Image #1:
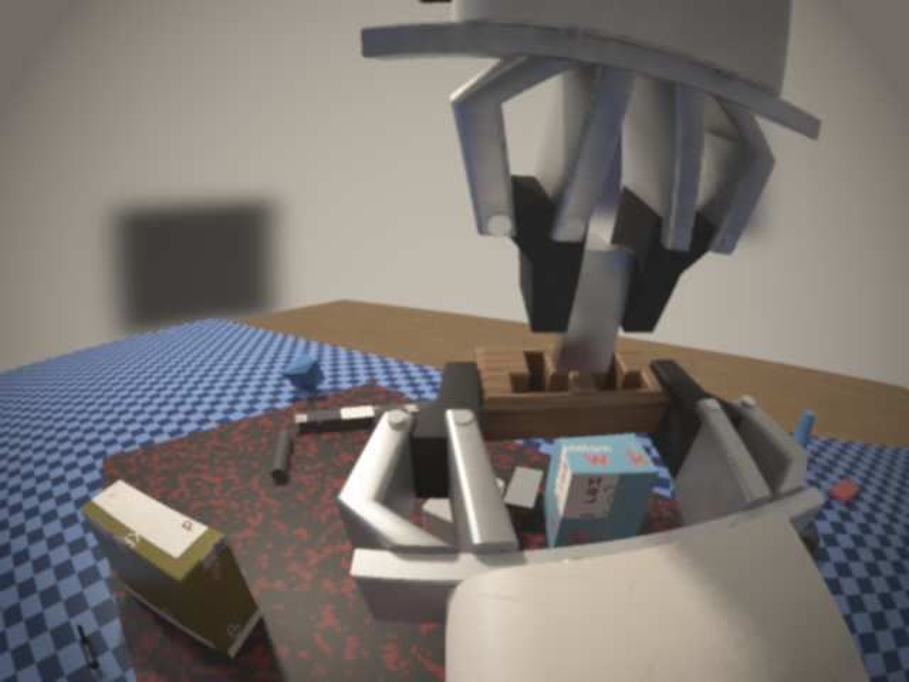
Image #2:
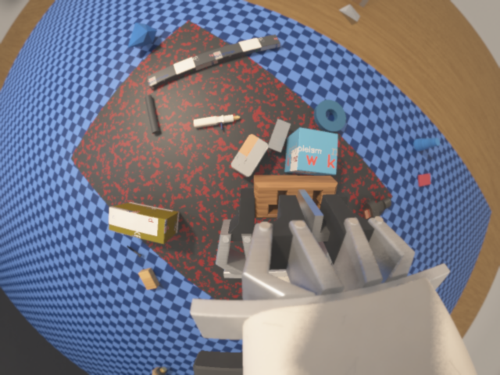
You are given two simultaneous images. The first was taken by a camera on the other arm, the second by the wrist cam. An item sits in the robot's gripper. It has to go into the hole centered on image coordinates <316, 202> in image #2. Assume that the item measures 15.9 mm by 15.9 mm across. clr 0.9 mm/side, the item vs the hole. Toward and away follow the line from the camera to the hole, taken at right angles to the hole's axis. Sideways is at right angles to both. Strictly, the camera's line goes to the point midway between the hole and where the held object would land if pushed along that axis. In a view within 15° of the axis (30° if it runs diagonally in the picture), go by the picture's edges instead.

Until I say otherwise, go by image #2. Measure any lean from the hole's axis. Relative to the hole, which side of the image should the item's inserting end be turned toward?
Right

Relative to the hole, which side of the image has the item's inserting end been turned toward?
Left

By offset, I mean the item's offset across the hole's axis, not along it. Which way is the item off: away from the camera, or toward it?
toward

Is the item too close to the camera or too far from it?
Too close

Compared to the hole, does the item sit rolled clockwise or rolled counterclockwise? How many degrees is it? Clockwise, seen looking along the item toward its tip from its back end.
1° clockwise

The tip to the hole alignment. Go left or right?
right

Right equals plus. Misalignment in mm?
-9.0 mm
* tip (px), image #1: [575, 355]
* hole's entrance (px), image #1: [615, 369]
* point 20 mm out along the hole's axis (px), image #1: [632, 313]
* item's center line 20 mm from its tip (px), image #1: [587, 295]
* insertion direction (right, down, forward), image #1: [0.00, 0.81, 0.58]
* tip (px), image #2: [300, 200]
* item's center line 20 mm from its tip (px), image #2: [308, 214]
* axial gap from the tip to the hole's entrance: 2.9 mm
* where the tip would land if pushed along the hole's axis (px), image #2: [298, 198]
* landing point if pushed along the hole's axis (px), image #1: [573, 363]
